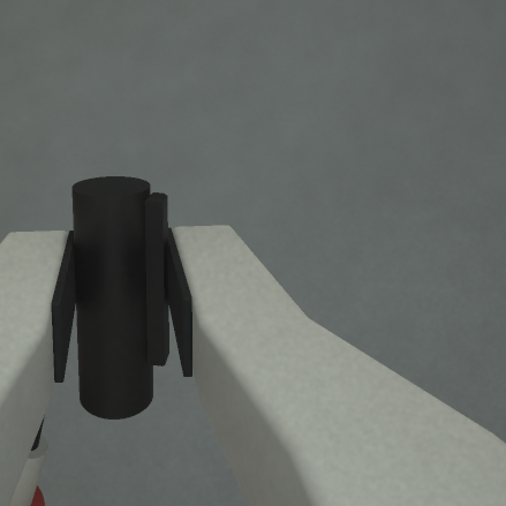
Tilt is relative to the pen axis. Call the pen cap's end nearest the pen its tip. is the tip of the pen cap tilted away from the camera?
yes

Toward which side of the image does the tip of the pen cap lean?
Right

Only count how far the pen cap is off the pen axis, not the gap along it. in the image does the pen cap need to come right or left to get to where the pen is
left

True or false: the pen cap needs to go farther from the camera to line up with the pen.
False

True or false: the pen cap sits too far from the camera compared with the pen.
True
